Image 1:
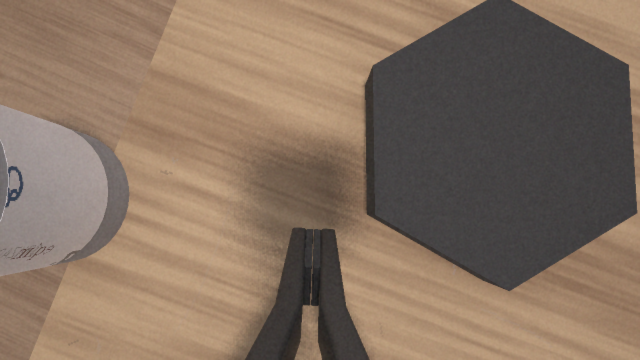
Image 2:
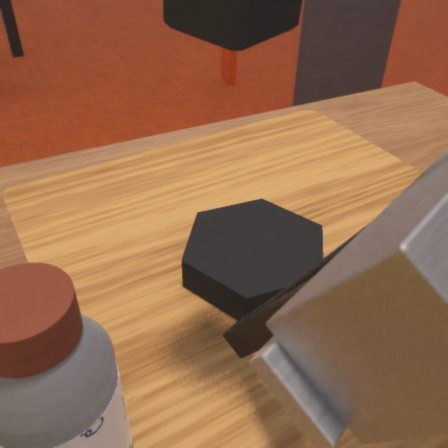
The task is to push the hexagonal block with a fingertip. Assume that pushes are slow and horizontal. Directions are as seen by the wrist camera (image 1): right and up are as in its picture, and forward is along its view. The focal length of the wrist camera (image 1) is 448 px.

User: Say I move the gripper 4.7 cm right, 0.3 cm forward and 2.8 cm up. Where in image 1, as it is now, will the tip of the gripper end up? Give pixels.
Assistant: (474, 149)

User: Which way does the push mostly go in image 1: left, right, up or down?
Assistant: right

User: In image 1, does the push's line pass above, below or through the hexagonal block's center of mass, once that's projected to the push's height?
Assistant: Through it

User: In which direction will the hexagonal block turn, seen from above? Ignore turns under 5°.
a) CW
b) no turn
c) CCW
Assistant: b
